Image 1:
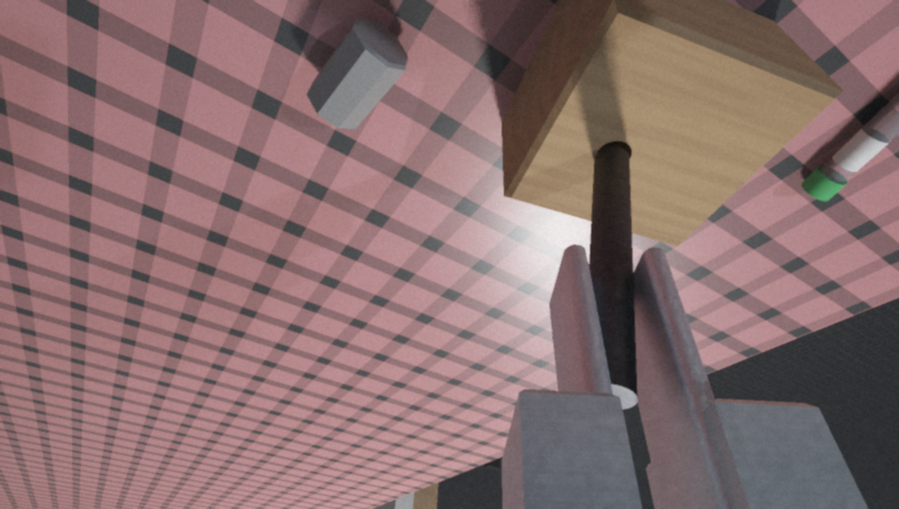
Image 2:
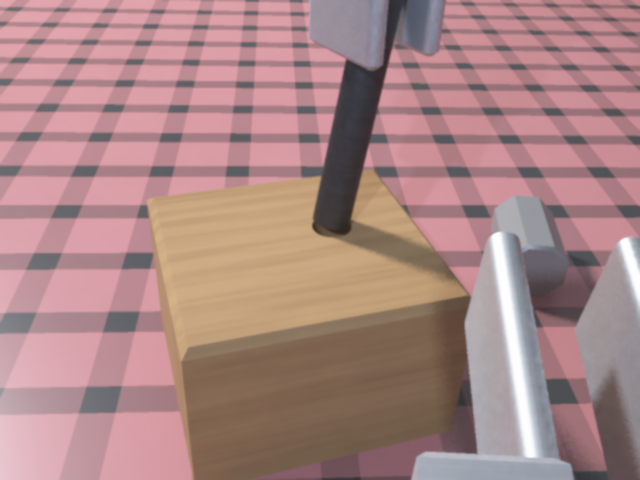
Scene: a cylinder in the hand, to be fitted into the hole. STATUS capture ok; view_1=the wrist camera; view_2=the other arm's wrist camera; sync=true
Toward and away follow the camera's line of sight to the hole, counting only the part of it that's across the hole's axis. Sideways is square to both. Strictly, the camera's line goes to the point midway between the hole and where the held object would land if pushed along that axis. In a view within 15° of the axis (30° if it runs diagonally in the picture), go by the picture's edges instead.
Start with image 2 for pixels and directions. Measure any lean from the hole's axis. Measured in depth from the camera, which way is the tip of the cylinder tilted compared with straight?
Toward the camera

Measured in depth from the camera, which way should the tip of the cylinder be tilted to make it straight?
Away from the camera

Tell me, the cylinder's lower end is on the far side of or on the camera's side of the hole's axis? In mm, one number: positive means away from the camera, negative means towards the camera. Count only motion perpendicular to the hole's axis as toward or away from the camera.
1

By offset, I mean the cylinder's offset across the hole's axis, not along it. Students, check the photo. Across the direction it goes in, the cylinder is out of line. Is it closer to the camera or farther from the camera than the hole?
Farther

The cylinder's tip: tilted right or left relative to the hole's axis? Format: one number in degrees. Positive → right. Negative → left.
-9

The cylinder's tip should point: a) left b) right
b

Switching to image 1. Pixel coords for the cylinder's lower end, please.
(611, 160)

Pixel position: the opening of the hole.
(613, 155)

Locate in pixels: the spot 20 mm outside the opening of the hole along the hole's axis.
(628, 205)

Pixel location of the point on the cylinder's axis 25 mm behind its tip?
(611, 222)

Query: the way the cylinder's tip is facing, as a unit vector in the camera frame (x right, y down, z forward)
[0.24, -0.72, 0.65]

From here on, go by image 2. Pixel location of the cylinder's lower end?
(331, 220)

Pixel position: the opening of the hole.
(331, 226)

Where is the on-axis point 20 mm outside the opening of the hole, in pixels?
(335, 152)

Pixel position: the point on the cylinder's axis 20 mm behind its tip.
(348, 144)

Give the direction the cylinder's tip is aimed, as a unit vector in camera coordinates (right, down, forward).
[-0.19, 0.86, 0.48]

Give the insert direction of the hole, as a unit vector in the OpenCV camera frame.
[-0.03, 0.82, 0.57]

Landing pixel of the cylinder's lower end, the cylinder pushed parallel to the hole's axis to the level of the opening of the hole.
(331, 224)

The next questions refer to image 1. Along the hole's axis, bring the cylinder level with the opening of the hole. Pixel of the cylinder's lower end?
(611, 158)
